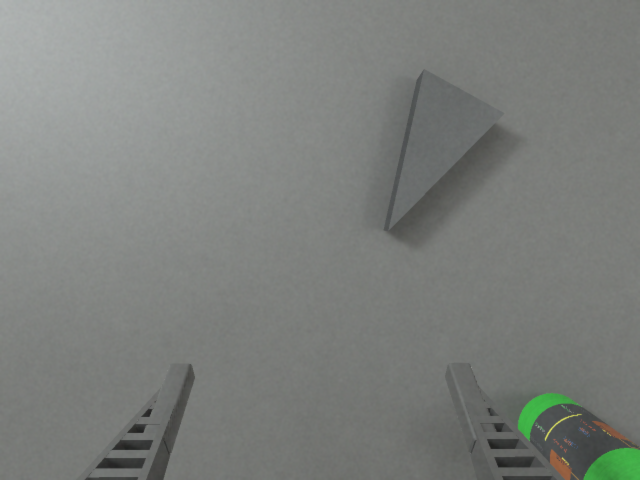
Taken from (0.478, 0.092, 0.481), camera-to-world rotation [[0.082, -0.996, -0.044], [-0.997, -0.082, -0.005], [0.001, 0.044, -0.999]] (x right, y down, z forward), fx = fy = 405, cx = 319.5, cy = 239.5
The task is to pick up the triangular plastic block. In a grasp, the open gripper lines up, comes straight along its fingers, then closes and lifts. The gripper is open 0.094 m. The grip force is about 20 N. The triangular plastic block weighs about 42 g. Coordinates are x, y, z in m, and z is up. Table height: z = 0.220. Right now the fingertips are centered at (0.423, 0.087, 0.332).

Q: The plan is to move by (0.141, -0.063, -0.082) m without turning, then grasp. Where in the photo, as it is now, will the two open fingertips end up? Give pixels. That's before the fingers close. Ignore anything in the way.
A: (368, 78) and (535, 78)

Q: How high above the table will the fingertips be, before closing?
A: 0.030 m

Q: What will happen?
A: The fingers miss it, and close on air.

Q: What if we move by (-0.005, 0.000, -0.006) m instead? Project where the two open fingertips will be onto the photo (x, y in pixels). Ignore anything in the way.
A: (197, 377) and (440, 376)

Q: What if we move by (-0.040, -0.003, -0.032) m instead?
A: (216, 432) and (422, 431)

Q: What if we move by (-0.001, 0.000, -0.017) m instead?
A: (206, 358) and (433, 357)

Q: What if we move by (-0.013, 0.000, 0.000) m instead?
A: (191, 404) and (442, 404)

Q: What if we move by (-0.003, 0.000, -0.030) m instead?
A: (214, 353) and (424, 352)

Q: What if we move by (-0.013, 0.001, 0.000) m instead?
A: (187, 405) and (438, 404)

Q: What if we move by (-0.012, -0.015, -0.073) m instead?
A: (259, 346) and (429, 345)
